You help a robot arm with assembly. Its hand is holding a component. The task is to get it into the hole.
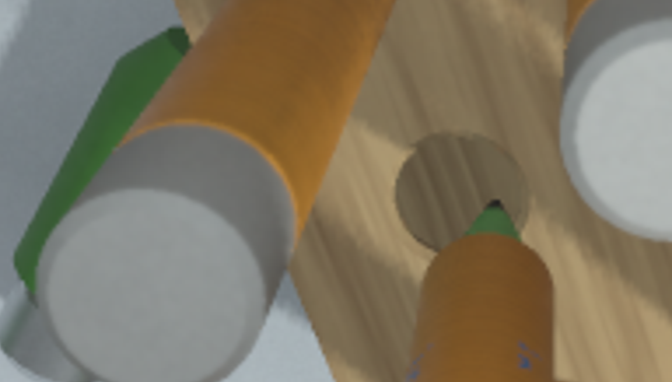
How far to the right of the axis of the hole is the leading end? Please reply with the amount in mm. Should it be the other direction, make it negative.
+5
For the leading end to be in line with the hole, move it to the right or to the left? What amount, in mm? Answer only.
5 mm left
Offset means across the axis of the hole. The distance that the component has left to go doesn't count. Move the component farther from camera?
Yes
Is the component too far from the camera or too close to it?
Too close to the camera, by 1 mm.
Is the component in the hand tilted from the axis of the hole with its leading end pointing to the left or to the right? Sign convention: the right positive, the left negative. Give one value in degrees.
-1
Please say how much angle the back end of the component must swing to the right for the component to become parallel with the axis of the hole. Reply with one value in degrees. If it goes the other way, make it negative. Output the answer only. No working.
-1
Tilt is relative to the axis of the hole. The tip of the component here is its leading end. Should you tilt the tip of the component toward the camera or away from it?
toward
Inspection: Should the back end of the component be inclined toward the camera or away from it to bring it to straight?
The back end should be inclined 2° away from the camera.
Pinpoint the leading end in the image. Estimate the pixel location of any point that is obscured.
[495, 204]
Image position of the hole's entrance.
[457, 200]
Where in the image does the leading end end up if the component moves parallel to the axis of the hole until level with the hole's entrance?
[496, 199]
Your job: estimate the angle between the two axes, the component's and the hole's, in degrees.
2
